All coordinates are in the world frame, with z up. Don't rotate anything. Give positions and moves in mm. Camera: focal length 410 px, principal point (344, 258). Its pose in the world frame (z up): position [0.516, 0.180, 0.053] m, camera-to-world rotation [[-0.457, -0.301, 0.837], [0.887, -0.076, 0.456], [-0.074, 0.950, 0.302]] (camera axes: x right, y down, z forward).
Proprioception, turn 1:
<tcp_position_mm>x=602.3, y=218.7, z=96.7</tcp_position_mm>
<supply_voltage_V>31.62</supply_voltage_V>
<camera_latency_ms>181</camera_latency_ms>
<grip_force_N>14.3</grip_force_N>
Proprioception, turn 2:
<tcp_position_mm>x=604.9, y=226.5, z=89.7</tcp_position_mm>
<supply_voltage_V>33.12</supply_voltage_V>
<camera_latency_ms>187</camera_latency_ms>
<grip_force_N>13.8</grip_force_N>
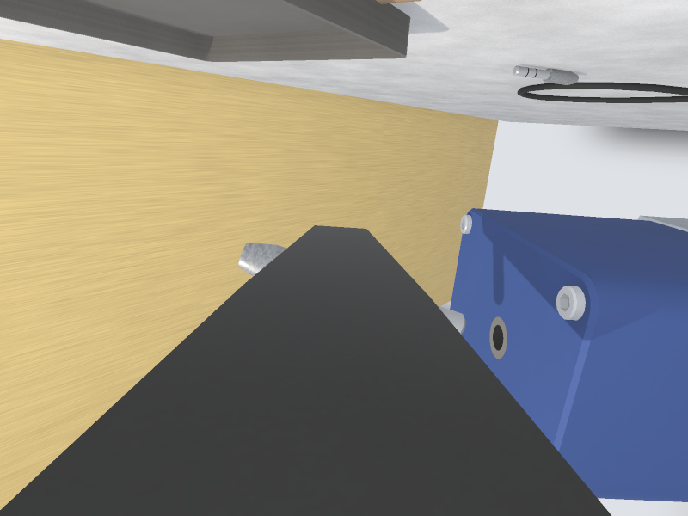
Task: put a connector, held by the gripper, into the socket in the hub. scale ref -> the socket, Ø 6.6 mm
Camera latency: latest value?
187 ms
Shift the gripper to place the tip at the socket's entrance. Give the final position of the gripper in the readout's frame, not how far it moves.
x=600.9, y=236.0, z=92.5
